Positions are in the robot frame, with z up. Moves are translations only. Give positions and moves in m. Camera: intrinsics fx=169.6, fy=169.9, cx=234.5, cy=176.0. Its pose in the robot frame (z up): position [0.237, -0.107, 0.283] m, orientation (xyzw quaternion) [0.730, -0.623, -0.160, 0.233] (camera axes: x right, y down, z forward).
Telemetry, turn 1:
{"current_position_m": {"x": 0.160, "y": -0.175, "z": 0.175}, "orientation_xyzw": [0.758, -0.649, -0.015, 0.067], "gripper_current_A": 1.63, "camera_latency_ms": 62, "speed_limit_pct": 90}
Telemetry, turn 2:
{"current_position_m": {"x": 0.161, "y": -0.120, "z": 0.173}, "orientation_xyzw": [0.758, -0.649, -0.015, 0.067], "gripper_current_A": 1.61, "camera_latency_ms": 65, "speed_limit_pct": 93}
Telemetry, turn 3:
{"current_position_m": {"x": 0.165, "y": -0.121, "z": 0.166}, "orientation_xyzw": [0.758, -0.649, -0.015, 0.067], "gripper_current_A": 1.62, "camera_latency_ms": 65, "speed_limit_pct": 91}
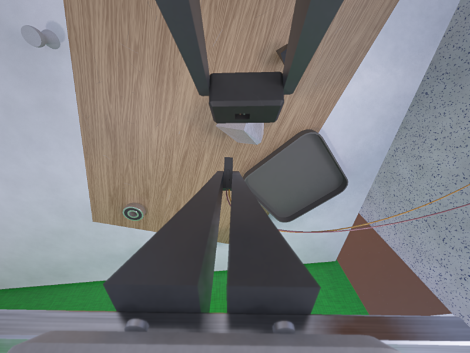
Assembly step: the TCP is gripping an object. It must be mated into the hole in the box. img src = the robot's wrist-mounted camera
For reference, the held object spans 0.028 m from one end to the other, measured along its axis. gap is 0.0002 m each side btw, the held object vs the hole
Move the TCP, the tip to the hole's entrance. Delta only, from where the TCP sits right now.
{"x": 0.045, "y": 0.001, "z": 0.043}
